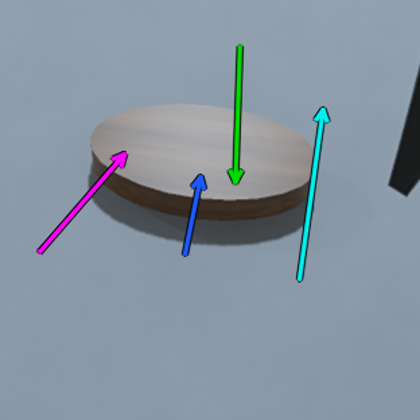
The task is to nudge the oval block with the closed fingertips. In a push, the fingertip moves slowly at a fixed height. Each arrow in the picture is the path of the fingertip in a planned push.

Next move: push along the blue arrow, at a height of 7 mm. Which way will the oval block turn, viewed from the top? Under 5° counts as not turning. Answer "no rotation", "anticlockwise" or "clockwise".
no rotation
